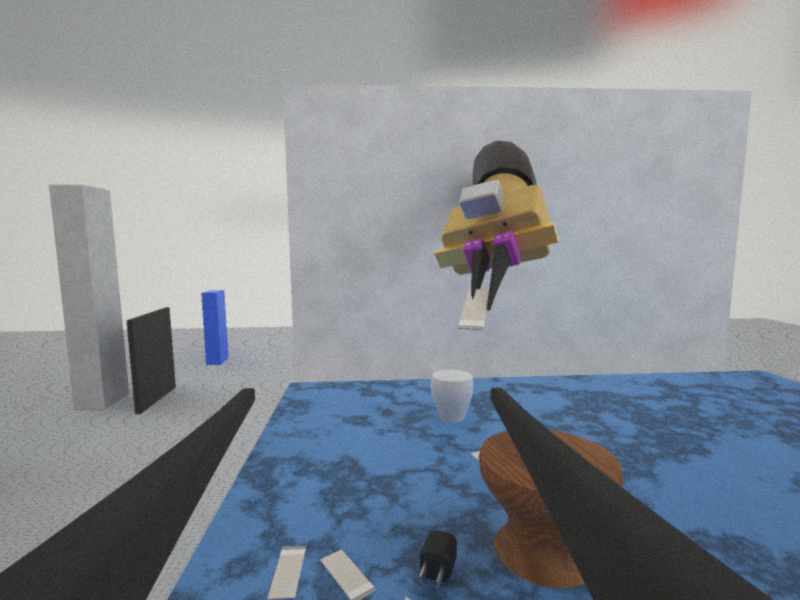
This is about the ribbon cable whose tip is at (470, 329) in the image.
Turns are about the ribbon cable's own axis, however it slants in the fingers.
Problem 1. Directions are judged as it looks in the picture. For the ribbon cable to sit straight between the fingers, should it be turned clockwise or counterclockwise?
counterclockwise
